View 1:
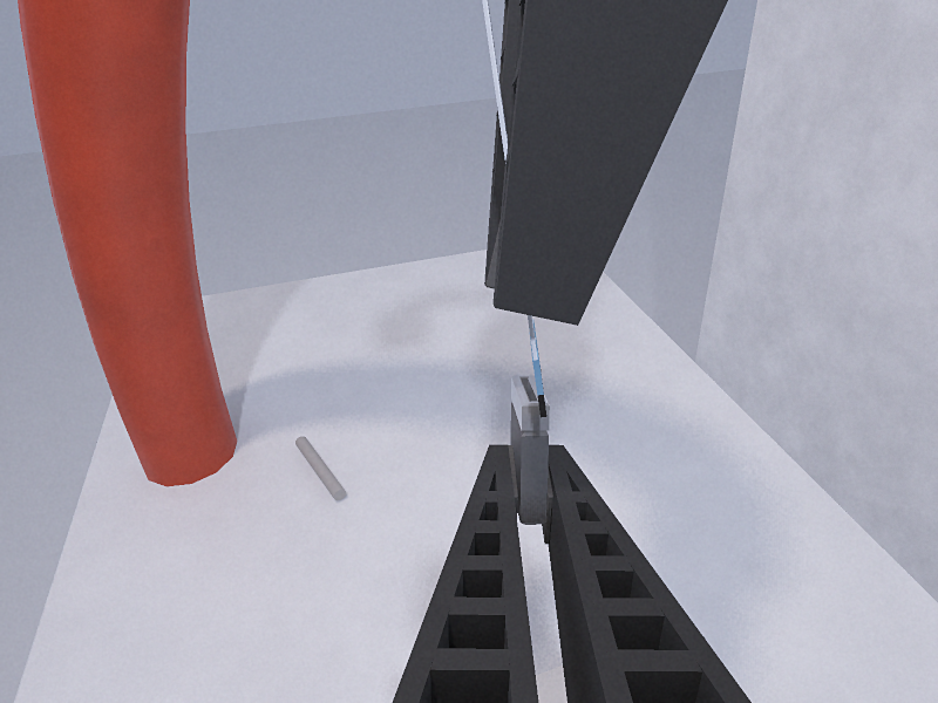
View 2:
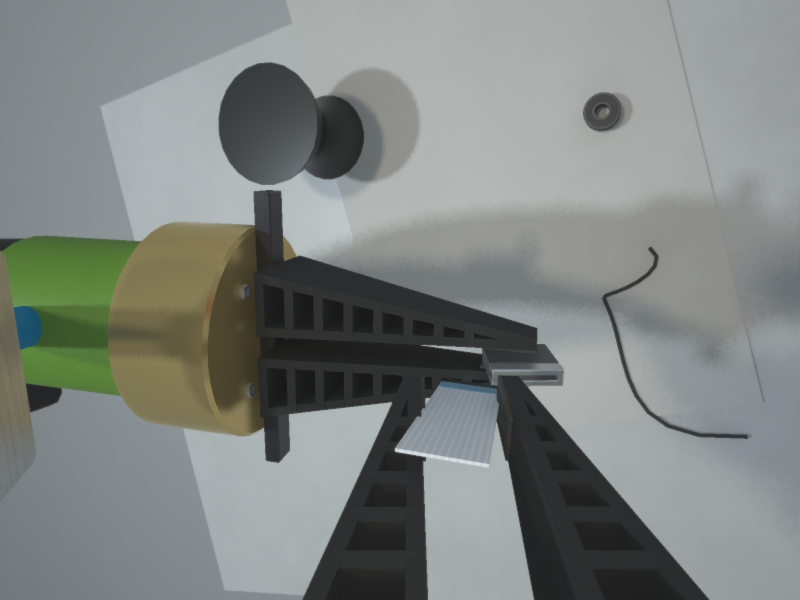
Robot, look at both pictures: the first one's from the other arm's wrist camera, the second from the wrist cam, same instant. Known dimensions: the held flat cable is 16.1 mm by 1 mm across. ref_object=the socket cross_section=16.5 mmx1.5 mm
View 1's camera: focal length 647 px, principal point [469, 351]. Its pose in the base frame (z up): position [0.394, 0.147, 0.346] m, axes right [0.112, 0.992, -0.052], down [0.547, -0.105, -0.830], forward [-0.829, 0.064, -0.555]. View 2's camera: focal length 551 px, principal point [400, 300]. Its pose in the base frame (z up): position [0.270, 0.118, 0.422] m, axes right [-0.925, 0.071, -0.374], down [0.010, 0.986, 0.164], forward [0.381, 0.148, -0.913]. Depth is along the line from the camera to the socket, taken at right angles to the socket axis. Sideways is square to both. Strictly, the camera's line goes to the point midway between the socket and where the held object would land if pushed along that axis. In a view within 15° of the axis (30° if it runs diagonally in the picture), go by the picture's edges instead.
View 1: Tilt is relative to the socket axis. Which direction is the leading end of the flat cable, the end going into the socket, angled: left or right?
right

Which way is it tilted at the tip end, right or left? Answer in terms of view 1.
right

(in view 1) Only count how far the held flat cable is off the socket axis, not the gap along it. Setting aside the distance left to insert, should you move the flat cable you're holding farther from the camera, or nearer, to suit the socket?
Farther

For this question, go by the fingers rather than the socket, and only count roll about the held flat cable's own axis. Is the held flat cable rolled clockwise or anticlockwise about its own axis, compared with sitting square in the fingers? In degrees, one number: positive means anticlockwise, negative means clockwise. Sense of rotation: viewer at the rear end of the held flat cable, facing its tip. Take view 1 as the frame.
-6

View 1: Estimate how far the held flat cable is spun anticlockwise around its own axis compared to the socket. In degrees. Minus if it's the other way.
-5

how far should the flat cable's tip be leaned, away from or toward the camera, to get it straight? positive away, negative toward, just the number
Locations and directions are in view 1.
-13°

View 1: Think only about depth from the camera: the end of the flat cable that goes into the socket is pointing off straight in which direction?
Away from the camera
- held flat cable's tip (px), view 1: [540, 392]
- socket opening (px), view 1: [529, 388]
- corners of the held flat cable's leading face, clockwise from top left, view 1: [535, 371], [540, 370], [546, 416], [540, 417]
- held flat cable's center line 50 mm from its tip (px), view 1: [495, 72]
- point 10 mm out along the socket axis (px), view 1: [530, 337]
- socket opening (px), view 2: [527, 378]
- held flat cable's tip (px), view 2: [472, 383]
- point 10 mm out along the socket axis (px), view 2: [535, 392]
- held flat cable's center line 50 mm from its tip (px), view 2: [448, 440]
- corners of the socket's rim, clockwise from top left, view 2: [498, 376], [557, 375], [557, 380], [498, 380]
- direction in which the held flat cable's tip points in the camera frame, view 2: [0.22, -0.06, 0.97]
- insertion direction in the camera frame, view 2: [0.02, -0.23, 0.97]
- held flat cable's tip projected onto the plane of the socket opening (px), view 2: [470, 378]
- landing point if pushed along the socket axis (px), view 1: [540, 414]
